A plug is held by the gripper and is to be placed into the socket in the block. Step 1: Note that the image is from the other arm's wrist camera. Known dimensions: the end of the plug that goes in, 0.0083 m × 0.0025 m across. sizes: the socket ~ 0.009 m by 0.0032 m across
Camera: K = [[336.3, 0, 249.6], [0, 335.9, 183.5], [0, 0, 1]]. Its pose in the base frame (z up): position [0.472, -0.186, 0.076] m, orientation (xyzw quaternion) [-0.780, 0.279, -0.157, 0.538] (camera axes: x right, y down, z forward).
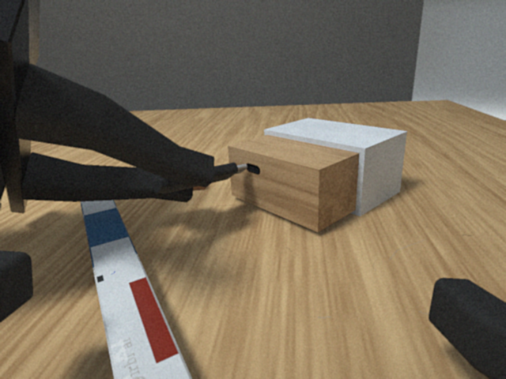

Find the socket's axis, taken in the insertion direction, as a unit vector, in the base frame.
[1.00, 0.07, 0.00]
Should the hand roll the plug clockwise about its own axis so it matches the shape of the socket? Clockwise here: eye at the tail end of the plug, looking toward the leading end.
yes
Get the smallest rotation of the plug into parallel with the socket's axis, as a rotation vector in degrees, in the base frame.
[0, -4, 4]
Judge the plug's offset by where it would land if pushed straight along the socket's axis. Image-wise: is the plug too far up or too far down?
Too far up
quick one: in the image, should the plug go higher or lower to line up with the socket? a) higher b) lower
b
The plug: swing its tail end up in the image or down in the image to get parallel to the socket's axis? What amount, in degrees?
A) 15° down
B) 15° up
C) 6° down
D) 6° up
C
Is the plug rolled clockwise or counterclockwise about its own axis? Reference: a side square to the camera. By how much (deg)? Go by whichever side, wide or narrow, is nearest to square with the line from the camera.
15° counterclockwise
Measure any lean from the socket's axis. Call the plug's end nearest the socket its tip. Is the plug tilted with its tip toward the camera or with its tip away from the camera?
It's tilted 2° with its tip toward the camera.
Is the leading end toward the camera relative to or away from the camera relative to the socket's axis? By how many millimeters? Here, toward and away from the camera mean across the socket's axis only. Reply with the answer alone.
4.1 mm away
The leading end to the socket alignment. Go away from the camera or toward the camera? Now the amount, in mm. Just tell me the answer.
4.1 mm toward
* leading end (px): (243, 168)
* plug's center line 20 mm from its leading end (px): (207, 175)
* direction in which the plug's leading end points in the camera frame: [0.80, -0.20, 0.57]
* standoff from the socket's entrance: 2.5 mm
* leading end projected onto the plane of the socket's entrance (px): (247, 167)
